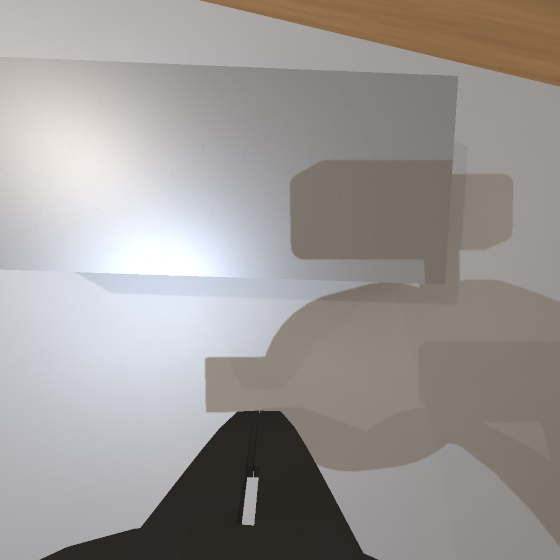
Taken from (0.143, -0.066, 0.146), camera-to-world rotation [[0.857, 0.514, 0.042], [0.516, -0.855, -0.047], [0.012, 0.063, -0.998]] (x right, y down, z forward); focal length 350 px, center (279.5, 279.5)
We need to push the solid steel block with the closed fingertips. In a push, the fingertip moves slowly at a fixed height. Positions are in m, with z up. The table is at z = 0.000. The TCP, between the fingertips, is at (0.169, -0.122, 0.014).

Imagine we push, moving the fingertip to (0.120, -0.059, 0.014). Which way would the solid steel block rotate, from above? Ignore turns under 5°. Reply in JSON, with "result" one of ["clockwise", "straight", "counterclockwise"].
{"result": "straight"}
